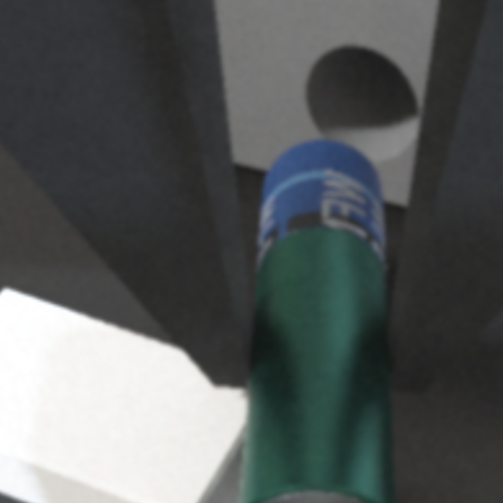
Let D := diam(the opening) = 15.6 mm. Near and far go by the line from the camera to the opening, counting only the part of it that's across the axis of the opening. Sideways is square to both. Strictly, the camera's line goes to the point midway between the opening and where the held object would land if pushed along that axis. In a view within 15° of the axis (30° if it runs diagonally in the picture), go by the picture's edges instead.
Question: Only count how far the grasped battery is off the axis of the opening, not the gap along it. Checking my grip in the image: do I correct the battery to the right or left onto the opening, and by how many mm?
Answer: Left, 1.2 mm
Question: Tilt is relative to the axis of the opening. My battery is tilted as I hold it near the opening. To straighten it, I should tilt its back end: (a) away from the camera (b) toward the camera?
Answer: a
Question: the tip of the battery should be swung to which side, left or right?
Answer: right
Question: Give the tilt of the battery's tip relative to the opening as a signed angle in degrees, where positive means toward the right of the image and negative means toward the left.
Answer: -16.4°
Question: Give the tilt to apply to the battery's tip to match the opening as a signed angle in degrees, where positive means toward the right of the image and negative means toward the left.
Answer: +16.4°
